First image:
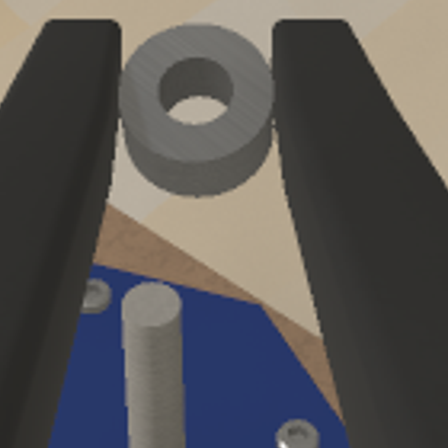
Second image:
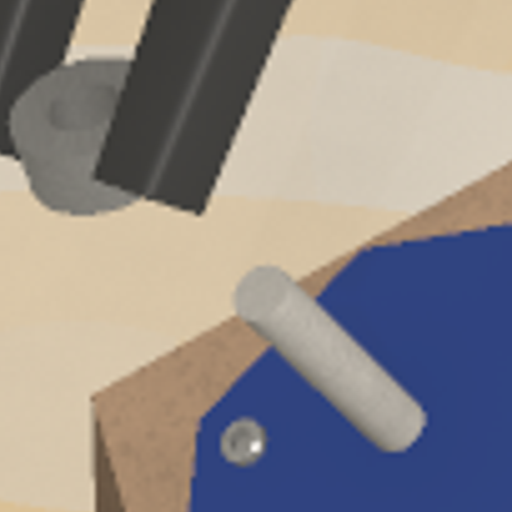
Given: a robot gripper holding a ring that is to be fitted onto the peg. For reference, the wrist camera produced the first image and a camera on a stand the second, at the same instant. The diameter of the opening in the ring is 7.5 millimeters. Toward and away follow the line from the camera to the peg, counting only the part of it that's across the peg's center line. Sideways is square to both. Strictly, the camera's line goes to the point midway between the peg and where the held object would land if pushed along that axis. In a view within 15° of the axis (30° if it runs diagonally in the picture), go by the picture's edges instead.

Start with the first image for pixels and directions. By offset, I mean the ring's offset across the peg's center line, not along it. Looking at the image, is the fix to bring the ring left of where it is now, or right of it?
The fix is to bring it left.
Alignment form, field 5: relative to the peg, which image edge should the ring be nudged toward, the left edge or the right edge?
Left edge
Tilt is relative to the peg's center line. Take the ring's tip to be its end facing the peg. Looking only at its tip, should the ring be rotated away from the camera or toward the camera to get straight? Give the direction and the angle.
Toward the camera, 22°
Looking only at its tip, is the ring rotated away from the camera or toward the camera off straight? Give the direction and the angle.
Away from the camera, 22°
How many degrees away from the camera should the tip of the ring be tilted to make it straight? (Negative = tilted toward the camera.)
-22°
